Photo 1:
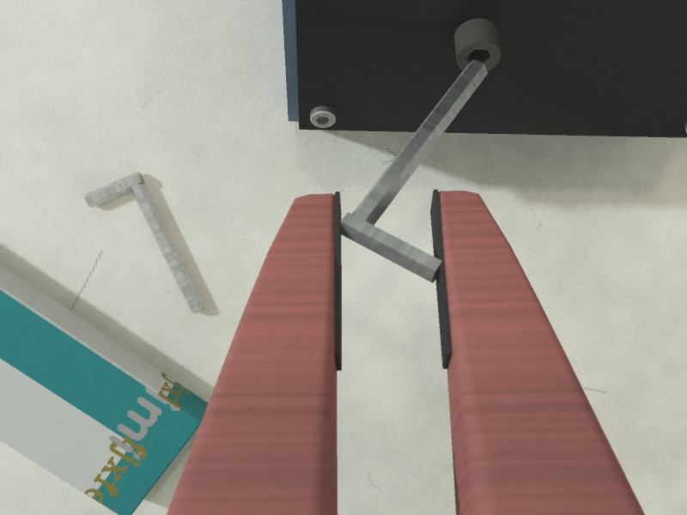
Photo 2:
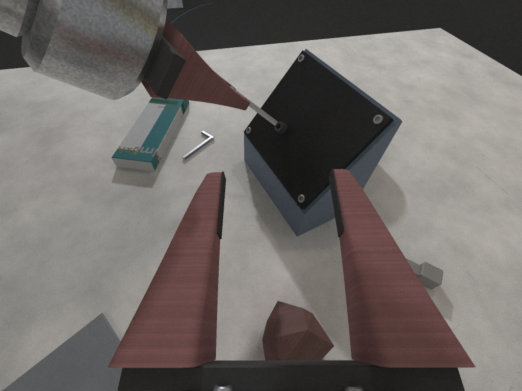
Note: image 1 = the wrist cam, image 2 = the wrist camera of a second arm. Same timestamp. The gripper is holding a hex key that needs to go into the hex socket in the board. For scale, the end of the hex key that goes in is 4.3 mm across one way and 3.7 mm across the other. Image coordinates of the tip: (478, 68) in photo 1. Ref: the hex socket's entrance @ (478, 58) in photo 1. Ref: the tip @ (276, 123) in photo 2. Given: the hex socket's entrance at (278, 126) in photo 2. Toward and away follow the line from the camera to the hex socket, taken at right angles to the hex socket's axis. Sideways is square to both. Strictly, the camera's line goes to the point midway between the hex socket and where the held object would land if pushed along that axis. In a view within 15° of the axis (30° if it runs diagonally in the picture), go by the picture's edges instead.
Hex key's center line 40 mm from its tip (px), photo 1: (364, 216)
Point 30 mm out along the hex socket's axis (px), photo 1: (496, 188)
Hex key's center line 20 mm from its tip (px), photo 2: (255, 108)
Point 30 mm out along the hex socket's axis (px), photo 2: (253, 112)
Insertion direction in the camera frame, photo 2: [0.64, 0.11, 0.76]
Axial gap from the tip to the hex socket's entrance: 3.4 mm
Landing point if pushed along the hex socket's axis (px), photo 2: (278, 125)
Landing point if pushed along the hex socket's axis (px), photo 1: (476, 55)
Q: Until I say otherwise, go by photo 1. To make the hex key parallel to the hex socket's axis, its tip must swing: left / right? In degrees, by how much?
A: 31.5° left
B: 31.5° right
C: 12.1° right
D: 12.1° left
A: A
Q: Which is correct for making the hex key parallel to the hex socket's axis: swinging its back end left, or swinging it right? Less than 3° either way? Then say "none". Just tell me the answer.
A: Right
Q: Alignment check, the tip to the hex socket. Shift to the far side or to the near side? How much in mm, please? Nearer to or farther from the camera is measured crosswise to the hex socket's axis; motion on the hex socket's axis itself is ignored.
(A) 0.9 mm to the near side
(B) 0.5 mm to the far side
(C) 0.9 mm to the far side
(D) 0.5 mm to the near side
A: C
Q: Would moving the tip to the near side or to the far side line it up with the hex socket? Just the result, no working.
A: Far side
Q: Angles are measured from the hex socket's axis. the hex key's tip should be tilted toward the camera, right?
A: yes
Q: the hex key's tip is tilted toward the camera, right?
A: no
